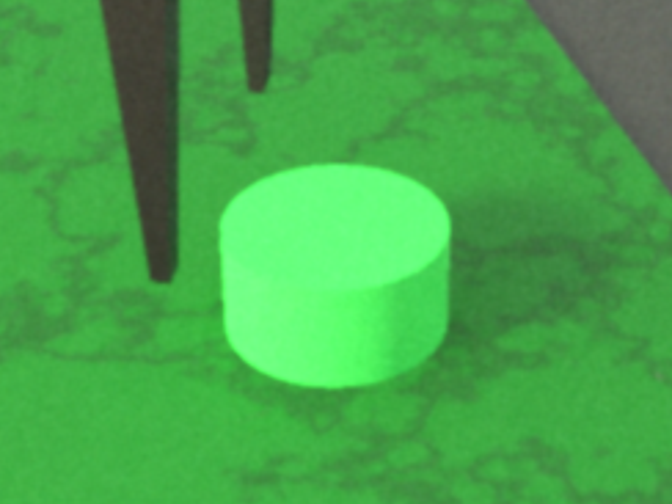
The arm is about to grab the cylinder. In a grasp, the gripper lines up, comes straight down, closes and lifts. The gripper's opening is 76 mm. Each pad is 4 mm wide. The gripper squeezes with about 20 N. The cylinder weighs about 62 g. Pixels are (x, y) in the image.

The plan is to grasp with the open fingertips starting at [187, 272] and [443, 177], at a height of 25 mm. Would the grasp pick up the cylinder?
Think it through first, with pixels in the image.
Way in: clear.
The fingers overlap it by 3 mm from their tips.
Width at the pads: 54 mm
Once gripped, the pads press on it about 10° from head-on.
Weight: about 62 g
Center of mass: [335, 272], 7 mm horizontally from the middle of where it's gripped
The pads can hold that.
Answer: Yes.
